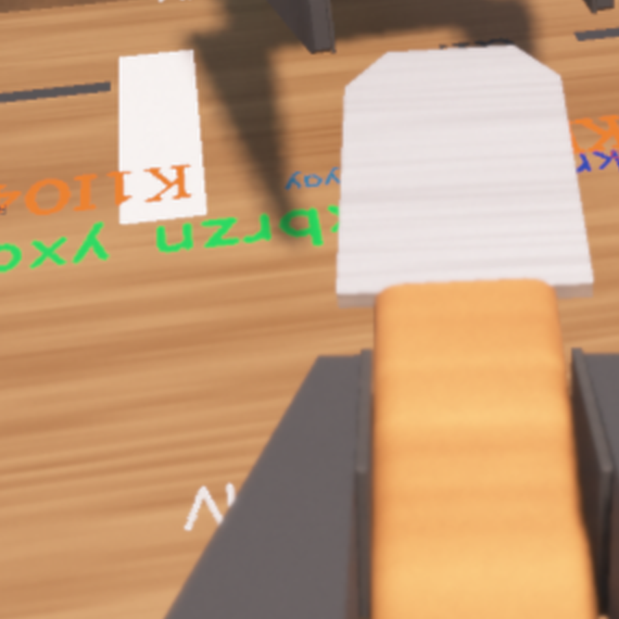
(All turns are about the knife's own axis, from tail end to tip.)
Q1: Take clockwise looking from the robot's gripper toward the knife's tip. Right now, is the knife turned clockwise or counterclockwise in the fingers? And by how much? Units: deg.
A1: 3° counterclockwise
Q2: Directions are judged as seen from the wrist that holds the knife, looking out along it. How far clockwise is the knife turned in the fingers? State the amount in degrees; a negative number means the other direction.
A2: -3
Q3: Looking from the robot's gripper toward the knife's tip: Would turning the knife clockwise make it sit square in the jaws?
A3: yes
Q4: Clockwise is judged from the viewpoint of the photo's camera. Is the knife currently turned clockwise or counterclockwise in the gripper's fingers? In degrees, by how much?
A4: 3° counterclockwise
